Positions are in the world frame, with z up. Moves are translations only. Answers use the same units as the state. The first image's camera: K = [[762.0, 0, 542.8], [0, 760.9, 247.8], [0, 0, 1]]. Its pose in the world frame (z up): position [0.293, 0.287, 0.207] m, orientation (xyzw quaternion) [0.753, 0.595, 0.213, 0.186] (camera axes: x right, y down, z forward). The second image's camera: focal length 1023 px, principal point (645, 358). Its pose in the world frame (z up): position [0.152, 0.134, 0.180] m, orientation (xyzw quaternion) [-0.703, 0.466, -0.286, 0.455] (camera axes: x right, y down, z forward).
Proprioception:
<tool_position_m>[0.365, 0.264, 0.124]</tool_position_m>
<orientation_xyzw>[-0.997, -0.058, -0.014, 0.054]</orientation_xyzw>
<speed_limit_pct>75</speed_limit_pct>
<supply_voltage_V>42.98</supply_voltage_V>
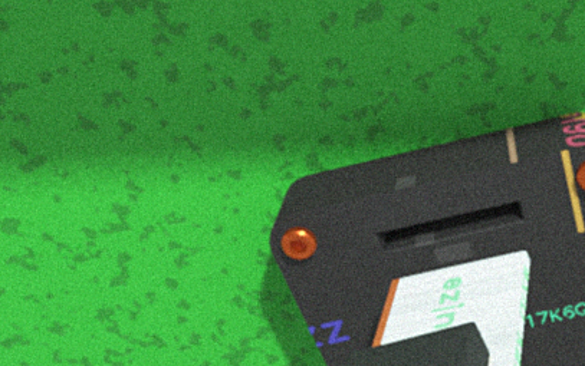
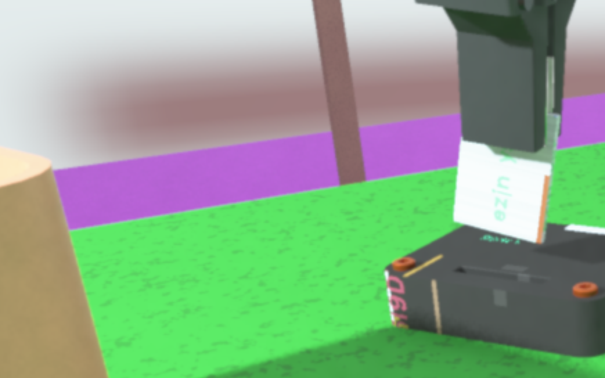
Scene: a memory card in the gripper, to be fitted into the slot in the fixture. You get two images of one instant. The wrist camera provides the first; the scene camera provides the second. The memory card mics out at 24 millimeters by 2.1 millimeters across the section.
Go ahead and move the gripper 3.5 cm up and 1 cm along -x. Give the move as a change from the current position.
[-0.010, 0.000, 0.035]
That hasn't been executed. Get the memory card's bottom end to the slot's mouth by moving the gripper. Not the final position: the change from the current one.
[-0.002, -0.001, -0.011]
